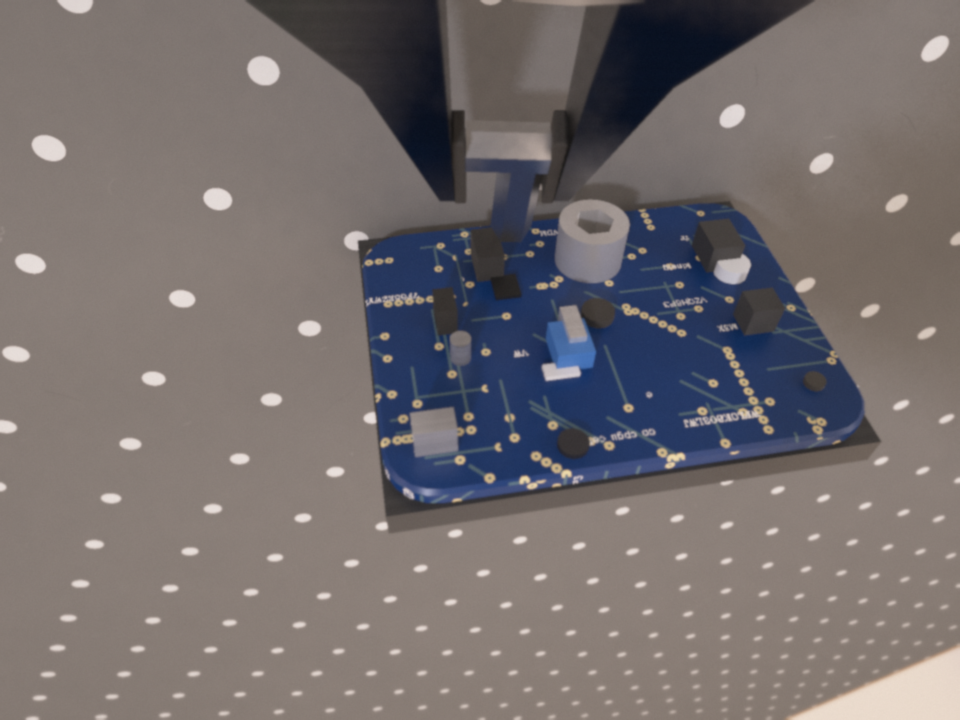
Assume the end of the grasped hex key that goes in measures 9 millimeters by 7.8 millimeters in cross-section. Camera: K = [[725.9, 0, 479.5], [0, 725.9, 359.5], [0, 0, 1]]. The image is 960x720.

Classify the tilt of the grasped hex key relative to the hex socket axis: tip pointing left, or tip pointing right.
left

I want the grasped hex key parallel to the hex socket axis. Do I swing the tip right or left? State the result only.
right

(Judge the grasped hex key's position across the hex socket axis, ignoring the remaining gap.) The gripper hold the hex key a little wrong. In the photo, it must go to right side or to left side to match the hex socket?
Right side

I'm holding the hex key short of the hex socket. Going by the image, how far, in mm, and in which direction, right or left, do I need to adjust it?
19 mm, right

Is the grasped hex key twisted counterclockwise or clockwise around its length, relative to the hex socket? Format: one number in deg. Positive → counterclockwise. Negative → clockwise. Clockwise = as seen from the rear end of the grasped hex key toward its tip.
-9.6

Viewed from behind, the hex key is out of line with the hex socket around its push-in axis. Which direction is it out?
Clockwise

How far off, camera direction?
8 mm too close to the camera.

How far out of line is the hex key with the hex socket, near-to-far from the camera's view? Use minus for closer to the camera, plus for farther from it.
-8 mm

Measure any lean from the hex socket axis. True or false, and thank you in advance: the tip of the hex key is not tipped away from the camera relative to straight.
False

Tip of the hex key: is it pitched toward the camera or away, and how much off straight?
Away, 21.8°

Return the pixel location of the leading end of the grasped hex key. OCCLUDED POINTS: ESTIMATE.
[510, 227]

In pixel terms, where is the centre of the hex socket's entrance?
[594, 221]

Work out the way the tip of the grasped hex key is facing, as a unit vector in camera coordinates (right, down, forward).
[-0.04, 0.30, 0.95]

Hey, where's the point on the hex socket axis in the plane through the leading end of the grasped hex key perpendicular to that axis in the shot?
[595, 213]

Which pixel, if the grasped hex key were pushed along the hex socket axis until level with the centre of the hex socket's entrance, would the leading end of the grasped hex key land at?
[510, 235]

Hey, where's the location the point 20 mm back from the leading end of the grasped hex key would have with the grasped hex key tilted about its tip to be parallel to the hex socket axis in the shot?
[514, 149]
